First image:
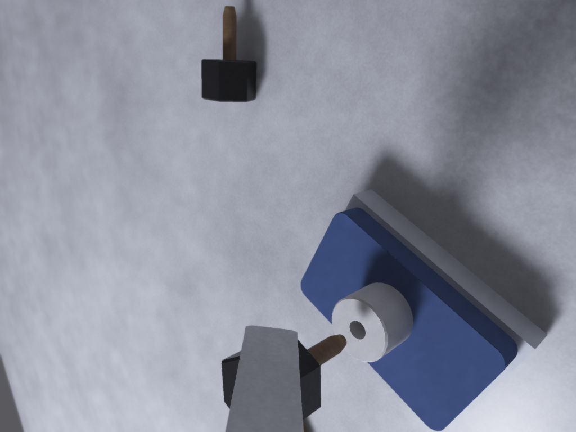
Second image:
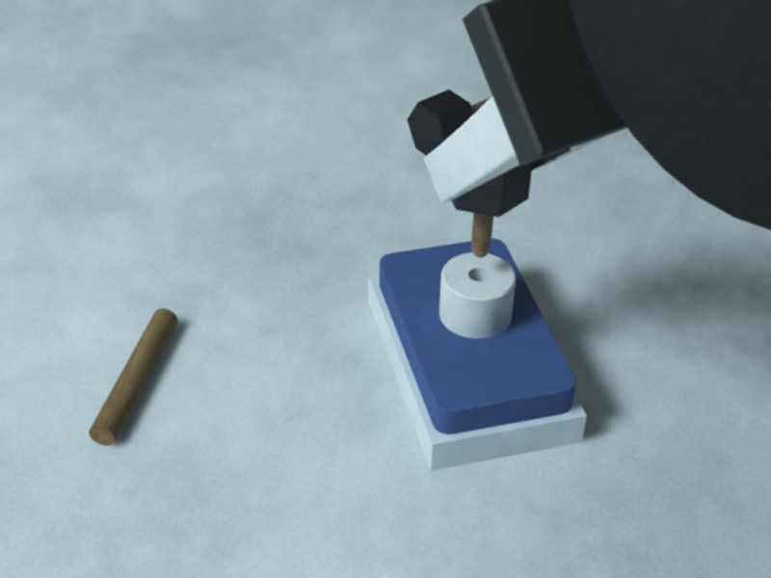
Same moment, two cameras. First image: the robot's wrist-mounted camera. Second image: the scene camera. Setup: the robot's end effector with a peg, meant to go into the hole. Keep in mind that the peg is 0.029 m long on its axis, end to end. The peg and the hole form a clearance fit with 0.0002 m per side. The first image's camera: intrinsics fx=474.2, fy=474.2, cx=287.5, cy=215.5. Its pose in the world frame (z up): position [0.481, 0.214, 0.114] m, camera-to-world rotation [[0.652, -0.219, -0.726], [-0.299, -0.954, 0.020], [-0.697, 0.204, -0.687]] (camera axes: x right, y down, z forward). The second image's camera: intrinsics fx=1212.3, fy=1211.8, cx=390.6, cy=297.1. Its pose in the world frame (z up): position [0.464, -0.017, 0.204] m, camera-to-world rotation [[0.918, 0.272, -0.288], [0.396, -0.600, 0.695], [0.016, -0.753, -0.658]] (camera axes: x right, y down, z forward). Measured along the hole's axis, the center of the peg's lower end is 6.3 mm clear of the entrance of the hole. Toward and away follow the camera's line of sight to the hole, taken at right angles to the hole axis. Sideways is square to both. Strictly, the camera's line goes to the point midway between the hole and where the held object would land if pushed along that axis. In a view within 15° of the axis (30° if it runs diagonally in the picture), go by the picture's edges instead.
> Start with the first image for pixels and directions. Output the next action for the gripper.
It's lined up and straight, so slide it straight in.
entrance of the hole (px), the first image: (357, 330)
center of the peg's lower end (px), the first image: (341, 340)
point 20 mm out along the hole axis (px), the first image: (302, 364)
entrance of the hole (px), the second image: (478, 274)
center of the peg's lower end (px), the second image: (480, 253)
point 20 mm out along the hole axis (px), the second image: (484, 203)
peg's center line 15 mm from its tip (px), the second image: (484, 198)
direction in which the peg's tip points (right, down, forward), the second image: [-0.02, 0.75, 0.66]
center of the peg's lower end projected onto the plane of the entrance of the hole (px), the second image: (478, 274)
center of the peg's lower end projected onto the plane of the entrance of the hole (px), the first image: (357, 330)
